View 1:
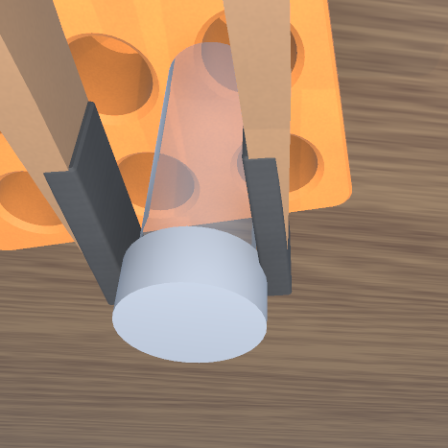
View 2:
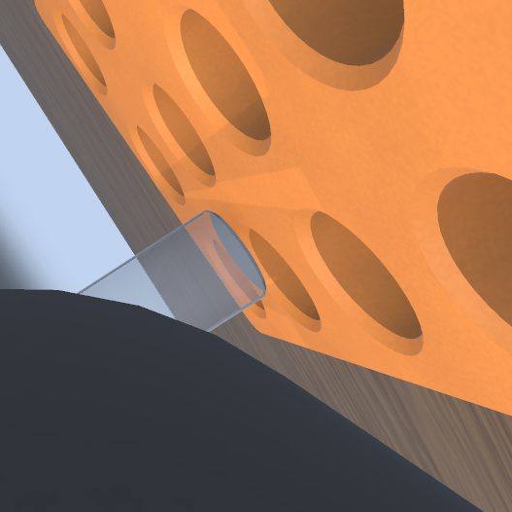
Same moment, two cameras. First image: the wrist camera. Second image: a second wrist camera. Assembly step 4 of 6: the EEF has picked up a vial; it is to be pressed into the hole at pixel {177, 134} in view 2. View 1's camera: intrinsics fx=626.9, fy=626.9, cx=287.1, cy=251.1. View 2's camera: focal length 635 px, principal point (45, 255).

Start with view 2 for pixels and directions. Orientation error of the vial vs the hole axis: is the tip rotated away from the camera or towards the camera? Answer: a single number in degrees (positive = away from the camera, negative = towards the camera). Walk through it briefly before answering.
Tip at (237, 251)
20 mm back along its center line: (166, 296)
If it were straight, that would be at (167, 297)
The difference has a component of 0.4 px away from the camera
At about 0.57 px/mm, that's 0.4 / 0.57 = 0.7 mm
Its tail end leans asin(0.7 / 20) = 2° that way, so its tip points towards the camera
Answer: -2
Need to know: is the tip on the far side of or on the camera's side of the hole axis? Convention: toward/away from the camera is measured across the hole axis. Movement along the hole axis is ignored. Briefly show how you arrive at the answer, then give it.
View 2: tip at (237, 251), hole at (177, 134)
View 1: tip at (214, 80), hole at (104, 82)
Let g be the gap along the axis, d the offset away from view 2's camera, and s the offset downward in view 2
s ≈ 31.0 mm
In view 2 it looks 3.3 mm out along the axis: 0.97 g + 0.24 d - 0.02 s = 3.3
In view 1 it looks 27.1 mm across the axis (right is positive): 0.58 d + 0.81 s = 27.1
Solving: g = 3.2 mm, d = 3.4 mm
Answer: Far side
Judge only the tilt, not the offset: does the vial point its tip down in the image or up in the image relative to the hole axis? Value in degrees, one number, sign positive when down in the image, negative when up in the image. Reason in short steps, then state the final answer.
Tip at (237, 251)
20 mm back along its center line: (166, 296)
If it were straight, that would be at (167, 297)
The difference has a component of 1.4 px up in the image
At about 4.17 px/mm, that's 1.4 / 4.17 = 0.3 mm
Its tail end leans asin(0.3 / 20) = 1° that way, so its tip points down in the image
Answer: 1
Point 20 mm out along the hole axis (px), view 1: (91, 128)
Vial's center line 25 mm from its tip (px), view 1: (208, 142)
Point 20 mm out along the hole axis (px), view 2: (107, 181)
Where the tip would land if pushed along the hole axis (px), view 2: (248, 243)
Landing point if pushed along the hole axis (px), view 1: (215, 72)
